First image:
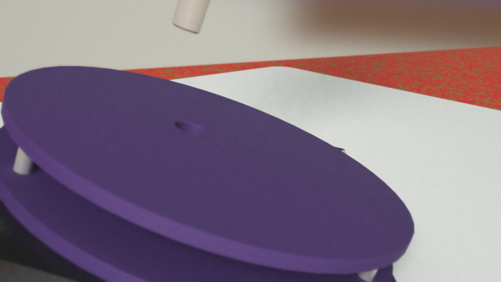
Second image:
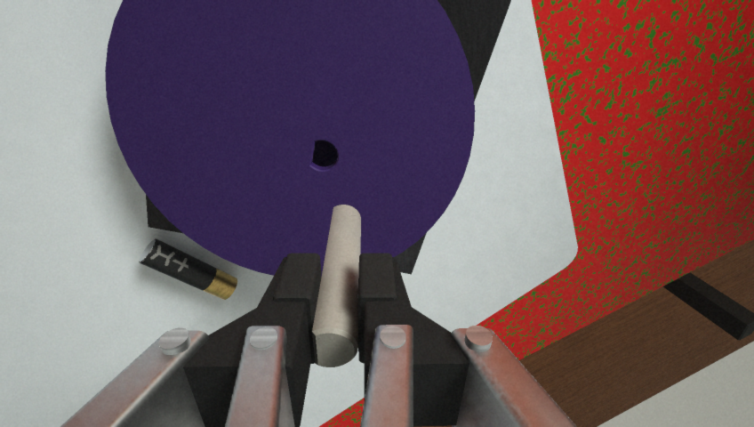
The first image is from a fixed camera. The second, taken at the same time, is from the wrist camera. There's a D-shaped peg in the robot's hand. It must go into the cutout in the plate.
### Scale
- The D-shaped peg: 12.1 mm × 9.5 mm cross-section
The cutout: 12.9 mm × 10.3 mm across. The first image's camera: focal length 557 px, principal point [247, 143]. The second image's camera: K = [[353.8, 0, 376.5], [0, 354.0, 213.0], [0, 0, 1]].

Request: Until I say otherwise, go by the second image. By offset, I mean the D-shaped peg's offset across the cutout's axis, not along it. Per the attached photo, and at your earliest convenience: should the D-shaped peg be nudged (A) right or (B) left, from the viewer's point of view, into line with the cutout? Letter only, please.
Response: B

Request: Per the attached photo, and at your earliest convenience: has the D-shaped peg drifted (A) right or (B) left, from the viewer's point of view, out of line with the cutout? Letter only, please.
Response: A

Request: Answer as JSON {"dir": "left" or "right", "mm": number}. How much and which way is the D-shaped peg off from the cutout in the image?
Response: {"dir": "right", "mm": 12.9}

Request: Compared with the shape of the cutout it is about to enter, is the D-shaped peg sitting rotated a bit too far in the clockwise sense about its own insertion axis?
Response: No

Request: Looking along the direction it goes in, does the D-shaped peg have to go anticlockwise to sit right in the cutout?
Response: No

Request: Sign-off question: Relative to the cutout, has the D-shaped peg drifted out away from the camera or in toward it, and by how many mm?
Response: Out away from the camera, 9.4 mm
